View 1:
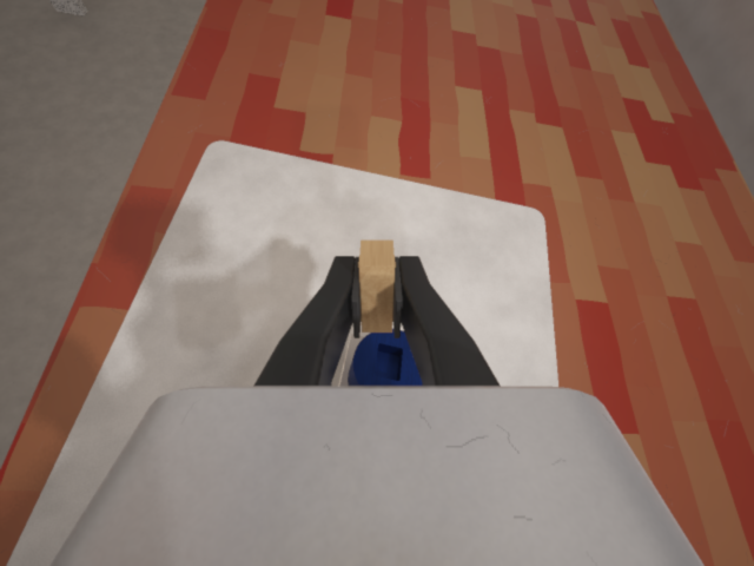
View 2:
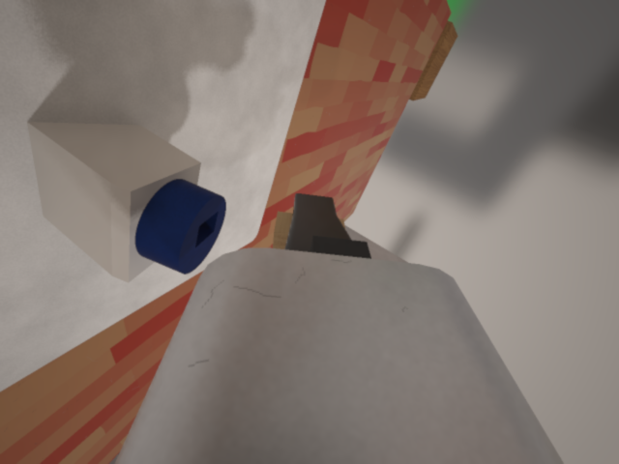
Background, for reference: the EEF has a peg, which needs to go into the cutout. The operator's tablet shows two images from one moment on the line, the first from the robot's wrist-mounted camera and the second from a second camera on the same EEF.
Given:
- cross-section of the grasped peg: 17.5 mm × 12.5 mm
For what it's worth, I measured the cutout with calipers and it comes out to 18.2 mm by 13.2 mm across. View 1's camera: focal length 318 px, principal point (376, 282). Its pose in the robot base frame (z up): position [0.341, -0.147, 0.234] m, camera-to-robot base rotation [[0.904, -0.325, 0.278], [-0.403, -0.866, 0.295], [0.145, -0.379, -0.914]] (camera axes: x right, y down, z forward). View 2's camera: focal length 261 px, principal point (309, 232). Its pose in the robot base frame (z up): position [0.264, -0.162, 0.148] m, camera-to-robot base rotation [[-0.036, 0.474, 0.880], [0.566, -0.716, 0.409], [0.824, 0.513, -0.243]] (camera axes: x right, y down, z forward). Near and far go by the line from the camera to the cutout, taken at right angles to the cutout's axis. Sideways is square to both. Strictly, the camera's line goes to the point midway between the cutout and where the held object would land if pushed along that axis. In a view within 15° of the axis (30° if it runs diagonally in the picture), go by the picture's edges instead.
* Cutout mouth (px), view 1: (388, 361)
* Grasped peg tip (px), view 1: (377, 317)
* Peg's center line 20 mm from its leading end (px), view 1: (377, 280)
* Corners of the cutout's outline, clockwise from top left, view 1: (378, 342), (403, 348), (400, 381), (373, 375)
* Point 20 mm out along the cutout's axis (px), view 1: (398, 342)
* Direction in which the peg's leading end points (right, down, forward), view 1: [0.00, 0.80, 0.60]
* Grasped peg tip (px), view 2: (275, 231)
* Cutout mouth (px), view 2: (207, 228)
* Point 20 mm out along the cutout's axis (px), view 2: (244, 244)
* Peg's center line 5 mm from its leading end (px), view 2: (285, 232)
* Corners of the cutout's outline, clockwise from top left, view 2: (199, 226), (218, 210), (214, 231), (195, 248)
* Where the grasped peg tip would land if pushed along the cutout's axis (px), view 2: (214, 205)
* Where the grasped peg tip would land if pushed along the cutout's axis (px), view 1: (364, 352)

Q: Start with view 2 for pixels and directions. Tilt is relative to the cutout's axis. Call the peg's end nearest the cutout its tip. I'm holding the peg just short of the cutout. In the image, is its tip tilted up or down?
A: Down

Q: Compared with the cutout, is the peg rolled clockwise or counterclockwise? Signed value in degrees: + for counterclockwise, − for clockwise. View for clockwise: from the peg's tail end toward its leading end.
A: 7

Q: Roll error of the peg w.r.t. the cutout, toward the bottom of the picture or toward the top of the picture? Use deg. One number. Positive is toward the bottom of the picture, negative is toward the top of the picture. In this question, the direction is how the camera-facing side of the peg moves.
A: 7

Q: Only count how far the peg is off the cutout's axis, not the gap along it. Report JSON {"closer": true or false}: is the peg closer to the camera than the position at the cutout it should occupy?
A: {"closer": true}

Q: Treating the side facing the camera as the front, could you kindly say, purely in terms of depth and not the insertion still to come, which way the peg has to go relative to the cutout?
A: Toward the back

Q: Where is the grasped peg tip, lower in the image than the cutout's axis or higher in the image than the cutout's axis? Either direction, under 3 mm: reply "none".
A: Higher

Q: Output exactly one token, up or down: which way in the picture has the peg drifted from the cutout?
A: up

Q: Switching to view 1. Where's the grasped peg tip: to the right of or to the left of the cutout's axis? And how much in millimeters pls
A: Left, 13.0 mm

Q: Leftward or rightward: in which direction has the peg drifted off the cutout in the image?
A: Leftward

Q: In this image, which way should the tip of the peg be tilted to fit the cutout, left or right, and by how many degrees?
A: Left, 15 degrees

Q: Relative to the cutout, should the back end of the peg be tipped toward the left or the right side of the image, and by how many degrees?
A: Toward the right side, 15 degrees
